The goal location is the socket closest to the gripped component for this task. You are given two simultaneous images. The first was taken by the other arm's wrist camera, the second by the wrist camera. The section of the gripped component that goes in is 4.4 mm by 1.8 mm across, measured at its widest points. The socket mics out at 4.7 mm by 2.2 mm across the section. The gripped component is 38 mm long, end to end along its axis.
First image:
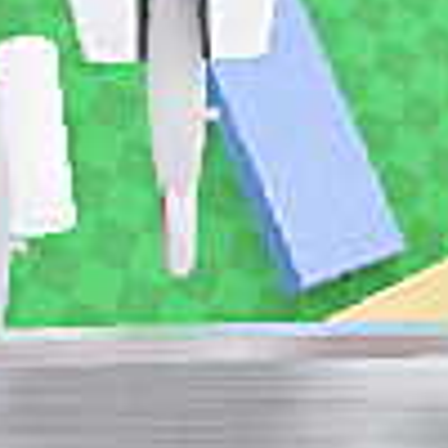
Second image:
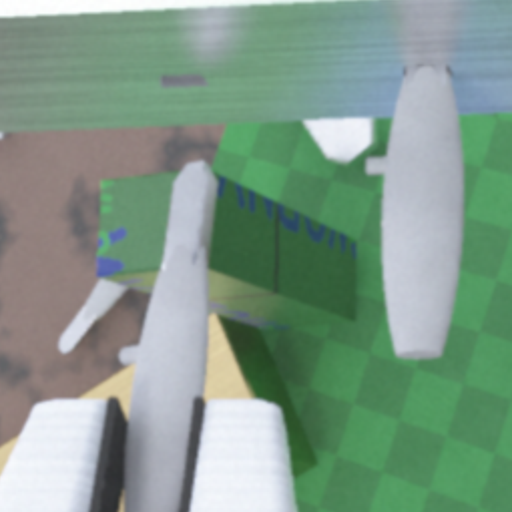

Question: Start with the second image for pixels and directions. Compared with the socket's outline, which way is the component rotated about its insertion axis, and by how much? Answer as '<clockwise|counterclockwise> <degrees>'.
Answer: counterclockwise 17

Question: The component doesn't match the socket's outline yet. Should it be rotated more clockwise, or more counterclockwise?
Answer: It should be rotated more clockwise.

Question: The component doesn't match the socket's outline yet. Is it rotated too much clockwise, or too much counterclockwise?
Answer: It's rotated too much counterclockwise.

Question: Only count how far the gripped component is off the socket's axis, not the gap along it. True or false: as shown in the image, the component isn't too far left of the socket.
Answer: True

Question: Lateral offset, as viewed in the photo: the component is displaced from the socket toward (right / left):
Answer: Right

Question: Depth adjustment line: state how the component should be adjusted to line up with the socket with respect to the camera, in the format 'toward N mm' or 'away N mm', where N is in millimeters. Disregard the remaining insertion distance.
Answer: toward 5.1 mm
